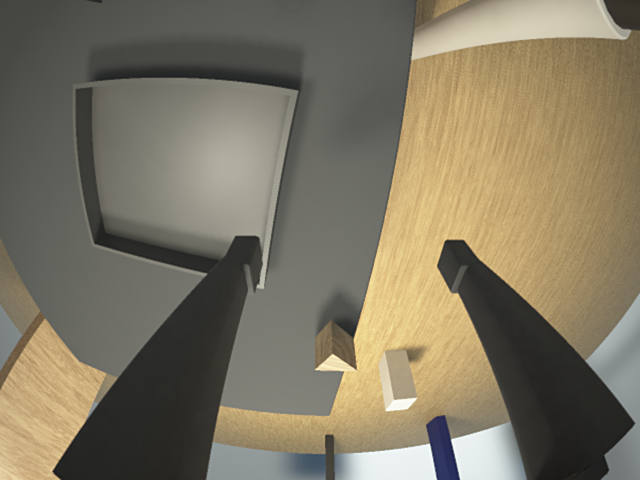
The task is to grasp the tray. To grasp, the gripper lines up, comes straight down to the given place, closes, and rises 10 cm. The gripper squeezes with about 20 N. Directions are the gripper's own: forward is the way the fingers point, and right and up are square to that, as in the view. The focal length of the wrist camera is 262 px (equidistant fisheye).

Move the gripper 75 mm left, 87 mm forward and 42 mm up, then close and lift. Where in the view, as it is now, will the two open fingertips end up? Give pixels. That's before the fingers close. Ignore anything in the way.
(179, 126) and (283, 117)

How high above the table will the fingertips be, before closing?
12 mm

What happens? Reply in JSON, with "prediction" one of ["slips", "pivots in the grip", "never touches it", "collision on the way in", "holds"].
{"prediction": "collision on the way in"}

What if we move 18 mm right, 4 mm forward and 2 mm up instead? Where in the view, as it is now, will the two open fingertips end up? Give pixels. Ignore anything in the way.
(307, 241) and (471, 244)

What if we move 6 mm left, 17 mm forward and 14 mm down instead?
(258, 255) and (409, 257)

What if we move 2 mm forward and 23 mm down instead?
(268, 290) and (425, 290)

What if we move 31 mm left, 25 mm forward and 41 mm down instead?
(226, 282) and (354, 286)

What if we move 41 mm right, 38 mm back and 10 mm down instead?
(376, 349) and (542, 325)

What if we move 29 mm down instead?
(268, 302) and (423, 301)

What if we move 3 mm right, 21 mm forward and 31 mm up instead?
(272, 159) and (442, 167)

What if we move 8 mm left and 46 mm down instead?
(256, 324) and (399, 325)
